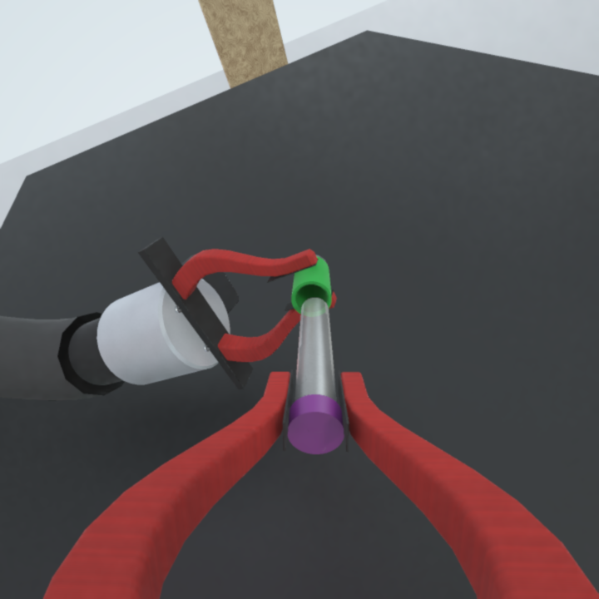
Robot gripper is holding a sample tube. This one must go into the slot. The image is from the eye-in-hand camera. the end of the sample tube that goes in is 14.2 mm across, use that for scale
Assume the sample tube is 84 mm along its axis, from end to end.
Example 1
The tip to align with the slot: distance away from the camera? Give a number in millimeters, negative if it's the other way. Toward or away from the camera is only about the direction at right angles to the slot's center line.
-2.2
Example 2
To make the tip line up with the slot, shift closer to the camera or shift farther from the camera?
closer
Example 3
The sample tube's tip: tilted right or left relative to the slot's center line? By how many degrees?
0.0 deg
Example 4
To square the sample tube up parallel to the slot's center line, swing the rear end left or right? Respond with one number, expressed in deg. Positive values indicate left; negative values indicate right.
0.0
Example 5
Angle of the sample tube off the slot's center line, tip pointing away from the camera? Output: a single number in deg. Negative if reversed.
3.2
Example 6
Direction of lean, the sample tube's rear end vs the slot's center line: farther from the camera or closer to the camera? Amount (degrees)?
3.2 deg closer
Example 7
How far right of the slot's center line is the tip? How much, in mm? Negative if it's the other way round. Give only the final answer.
1.8
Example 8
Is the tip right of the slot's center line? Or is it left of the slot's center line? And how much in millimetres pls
1.8 mm right
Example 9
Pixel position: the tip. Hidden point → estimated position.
(314, 309)
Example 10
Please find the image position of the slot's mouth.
(311, 299)
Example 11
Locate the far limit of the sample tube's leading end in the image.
(314, 319)
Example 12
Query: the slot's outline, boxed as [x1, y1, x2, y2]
[295, 285, 327, 313]
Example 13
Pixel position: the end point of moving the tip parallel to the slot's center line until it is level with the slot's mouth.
(314, 303)
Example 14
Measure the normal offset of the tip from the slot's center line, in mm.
2.8
